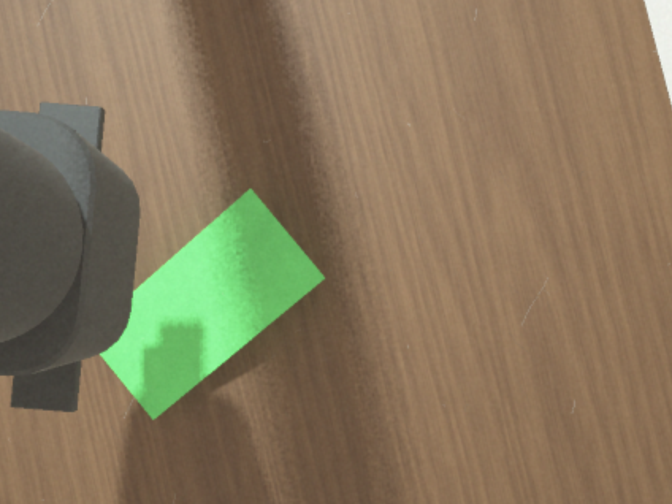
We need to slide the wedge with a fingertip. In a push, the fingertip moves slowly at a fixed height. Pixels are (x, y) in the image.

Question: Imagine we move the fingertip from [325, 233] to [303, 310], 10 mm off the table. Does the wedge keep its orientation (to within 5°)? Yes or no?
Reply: No
